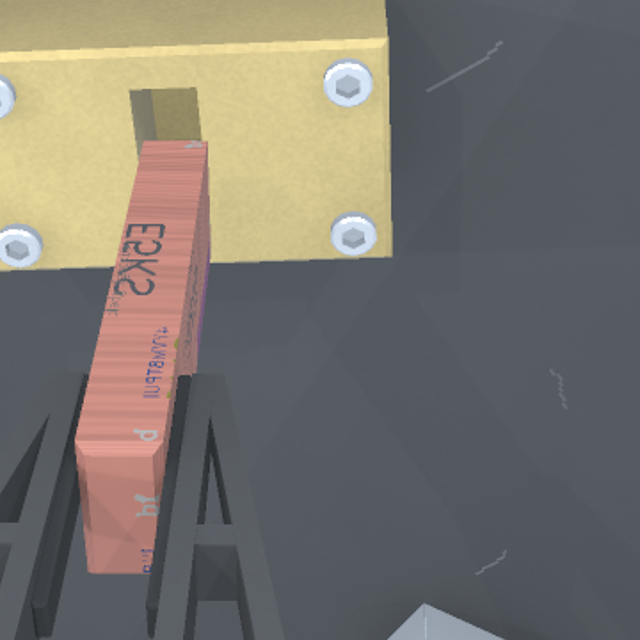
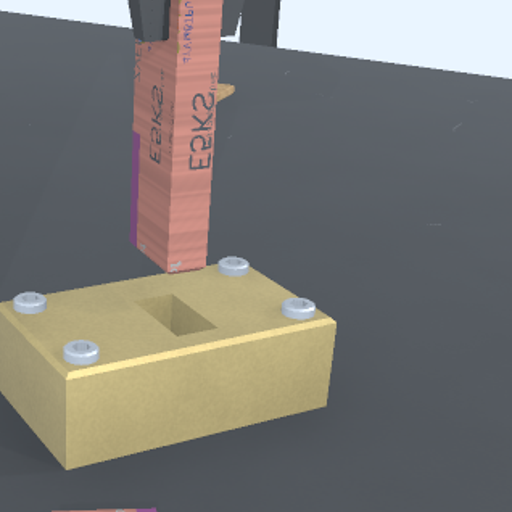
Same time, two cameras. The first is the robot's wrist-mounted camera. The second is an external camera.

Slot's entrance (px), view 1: (169, 147)
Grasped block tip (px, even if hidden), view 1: (179, 194)
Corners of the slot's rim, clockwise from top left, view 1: (128, 89), (196, 87), (208, 201), (143, 203)
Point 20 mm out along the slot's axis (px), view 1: (153, 228)
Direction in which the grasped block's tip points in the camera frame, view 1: [-0.01, -0.51, 0.86]
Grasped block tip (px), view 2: (166, 258)
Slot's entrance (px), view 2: (174, 314)
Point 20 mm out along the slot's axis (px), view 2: (179, 218)
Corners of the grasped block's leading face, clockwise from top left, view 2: (135, 247), (163, 243), (198, 270), (169, 274)
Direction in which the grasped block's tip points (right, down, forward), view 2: [-0.01, 0.89, 0.46]
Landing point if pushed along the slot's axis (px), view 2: (163, 316)
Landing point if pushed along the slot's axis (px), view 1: (187, 146)

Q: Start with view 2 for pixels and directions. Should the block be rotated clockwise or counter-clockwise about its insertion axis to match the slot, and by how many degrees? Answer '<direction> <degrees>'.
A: counter-clockwise 3

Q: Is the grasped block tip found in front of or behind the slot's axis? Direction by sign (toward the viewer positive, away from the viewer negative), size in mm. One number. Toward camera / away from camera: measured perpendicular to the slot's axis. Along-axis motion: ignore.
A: +1.2

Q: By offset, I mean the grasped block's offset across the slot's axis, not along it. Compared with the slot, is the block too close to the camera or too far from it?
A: Too close

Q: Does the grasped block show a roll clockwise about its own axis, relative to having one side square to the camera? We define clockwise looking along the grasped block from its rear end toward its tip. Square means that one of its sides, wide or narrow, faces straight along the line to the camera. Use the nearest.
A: No

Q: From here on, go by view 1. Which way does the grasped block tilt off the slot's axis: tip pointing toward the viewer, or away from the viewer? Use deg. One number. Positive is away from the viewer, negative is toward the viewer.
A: 0

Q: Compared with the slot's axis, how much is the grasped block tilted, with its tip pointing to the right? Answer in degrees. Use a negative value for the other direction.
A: 0
